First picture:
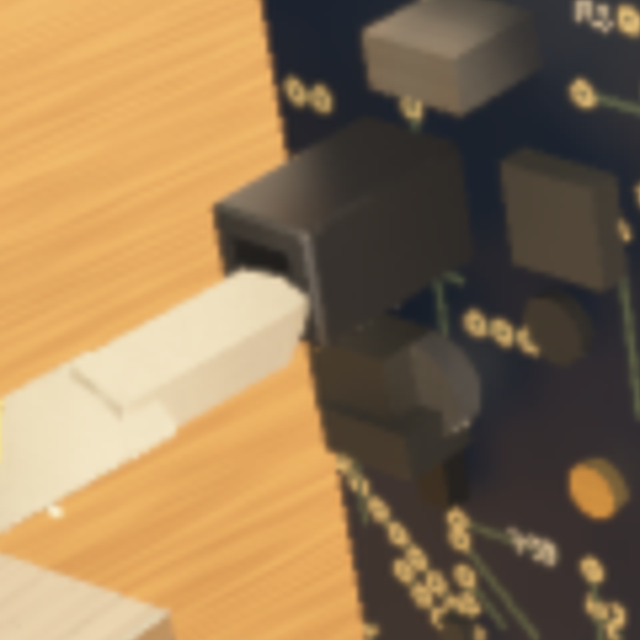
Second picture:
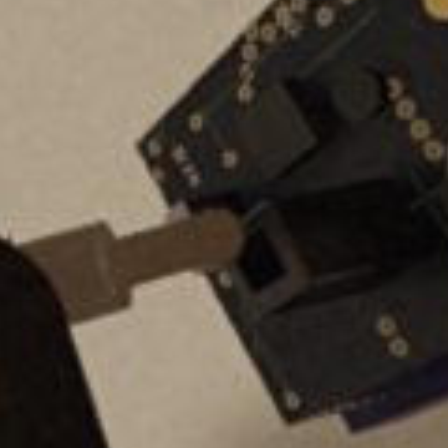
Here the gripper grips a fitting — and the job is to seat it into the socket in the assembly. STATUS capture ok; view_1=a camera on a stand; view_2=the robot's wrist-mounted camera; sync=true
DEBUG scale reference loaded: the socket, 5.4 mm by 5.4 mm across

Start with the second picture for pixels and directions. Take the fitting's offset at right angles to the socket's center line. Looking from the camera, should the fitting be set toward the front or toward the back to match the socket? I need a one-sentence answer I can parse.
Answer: It should be set toward the front.

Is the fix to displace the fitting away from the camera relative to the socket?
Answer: No

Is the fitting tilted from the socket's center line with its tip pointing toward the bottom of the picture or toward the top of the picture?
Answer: up

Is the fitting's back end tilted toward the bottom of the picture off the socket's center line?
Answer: yes

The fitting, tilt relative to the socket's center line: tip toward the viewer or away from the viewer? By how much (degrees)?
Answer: away, 2°

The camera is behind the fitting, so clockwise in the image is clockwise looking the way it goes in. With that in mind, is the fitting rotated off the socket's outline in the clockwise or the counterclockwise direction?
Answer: It's rotated off in the clockwise direction.

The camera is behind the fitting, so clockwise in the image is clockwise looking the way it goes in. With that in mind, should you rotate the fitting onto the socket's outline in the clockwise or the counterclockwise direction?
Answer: Rotate it in the counterclockwise direction.

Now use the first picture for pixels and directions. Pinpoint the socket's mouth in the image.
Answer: [265, 278]

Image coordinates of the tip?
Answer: [292, 302]

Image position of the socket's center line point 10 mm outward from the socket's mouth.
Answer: [160, 341]

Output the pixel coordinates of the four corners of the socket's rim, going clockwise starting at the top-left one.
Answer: [231, 234], [287, 253], [299, 322], [243, 303]

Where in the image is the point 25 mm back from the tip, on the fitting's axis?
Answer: [3, 463]

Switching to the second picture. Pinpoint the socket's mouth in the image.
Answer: [257, 261]

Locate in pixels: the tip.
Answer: [230, 230]

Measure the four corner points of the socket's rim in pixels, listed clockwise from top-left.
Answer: [228, 251], [261, 226], [288, 273], [253, 296]

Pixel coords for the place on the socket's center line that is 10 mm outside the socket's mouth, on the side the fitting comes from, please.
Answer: [175, 280]

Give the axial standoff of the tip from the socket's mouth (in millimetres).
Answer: 1.3 mm

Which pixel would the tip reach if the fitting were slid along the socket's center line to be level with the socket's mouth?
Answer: [240, 228]

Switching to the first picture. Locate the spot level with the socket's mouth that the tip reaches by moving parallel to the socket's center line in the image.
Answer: [306, 294]
